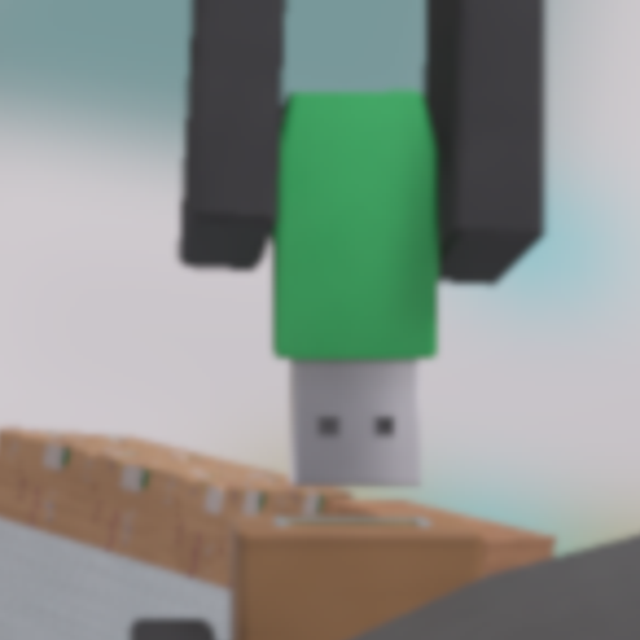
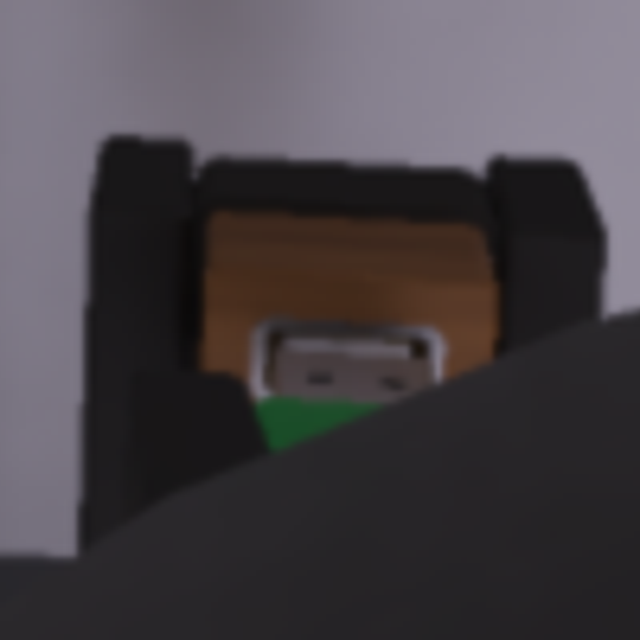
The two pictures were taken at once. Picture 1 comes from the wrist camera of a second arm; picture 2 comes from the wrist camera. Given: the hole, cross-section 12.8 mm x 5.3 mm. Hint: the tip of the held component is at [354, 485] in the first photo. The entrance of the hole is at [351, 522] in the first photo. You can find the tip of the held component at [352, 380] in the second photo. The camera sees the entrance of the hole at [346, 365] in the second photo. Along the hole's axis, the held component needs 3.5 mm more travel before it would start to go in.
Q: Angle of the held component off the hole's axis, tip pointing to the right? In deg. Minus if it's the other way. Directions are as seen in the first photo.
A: 0
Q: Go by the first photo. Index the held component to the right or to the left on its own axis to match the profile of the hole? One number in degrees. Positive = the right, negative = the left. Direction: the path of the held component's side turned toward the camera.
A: 0
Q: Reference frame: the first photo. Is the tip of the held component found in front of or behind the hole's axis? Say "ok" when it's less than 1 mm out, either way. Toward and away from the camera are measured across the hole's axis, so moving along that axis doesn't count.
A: ok
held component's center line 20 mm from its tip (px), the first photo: [353, 274]
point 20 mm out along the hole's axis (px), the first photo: [351, 311]
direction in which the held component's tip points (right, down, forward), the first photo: [0.00, 1.00, -0.02]
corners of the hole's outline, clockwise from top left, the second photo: [265, 328], [432, 337], [428, 401], [262, 391]
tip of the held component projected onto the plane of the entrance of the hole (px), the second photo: [350, 363]
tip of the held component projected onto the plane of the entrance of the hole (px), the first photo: [354, 522]
